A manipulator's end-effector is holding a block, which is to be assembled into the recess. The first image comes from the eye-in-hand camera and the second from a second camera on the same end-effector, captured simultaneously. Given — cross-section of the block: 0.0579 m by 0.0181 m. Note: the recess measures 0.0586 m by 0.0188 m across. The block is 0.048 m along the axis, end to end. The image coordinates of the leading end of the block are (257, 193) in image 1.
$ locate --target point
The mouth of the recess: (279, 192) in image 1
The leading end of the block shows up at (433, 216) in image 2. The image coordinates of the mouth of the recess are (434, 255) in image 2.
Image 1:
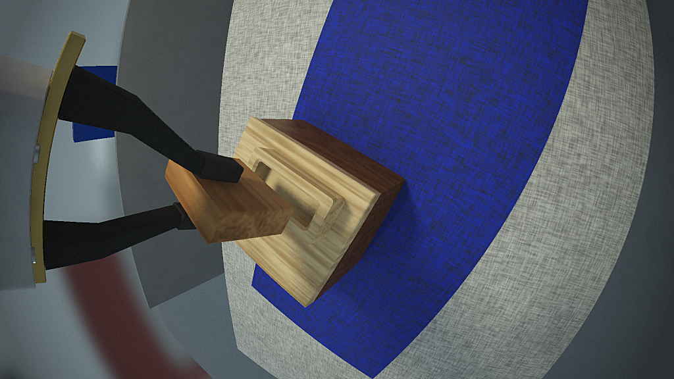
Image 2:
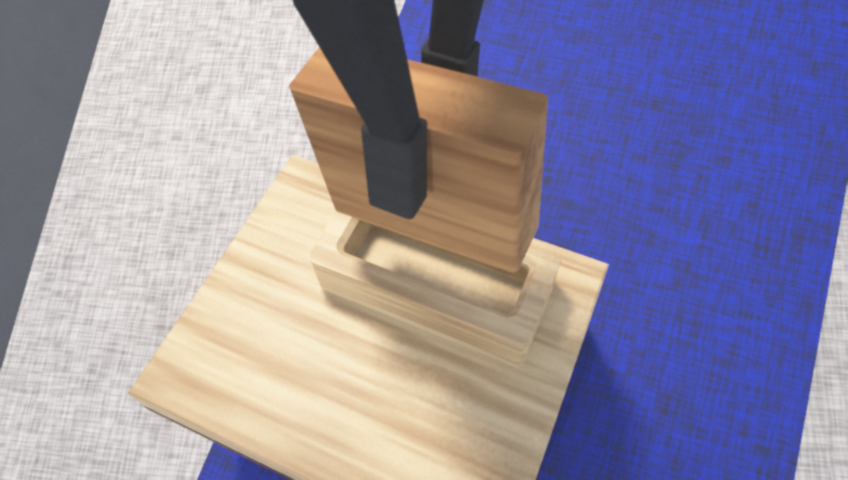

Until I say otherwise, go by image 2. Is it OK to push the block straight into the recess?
Not yet. Swing the block's tail end 4 deg to the right and 3 deg toward the viewer, pivoting on its leading end. Then slide it straight in.
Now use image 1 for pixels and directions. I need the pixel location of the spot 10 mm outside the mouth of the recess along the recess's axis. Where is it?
(270, 192)
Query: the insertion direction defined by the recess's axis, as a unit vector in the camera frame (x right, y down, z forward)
[0.42, -0.01, 0.91]
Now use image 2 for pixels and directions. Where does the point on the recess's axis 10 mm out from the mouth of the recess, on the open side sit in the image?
(433, 239)
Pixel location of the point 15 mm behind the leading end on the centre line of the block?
(428, 183)
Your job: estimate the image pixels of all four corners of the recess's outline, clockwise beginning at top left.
(366, 203), (531, 262), (511, 313), (340, 248)
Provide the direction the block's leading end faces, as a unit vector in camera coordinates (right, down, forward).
[0.11, 0.55, 0.83]
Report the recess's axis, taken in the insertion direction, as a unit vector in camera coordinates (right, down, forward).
[0.04, 0.52, 0.86]
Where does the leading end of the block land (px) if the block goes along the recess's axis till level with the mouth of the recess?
(435, 255)
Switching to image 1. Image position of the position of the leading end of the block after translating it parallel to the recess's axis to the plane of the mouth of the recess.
(280, 192)
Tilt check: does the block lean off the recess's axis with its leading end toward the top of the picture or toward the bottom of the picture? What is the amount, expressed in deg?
down, 3 deg
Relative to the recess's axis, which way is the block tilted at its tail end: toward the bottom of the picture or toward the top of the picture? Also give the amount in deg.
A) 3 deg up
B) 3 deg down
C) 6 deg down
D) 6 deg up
A
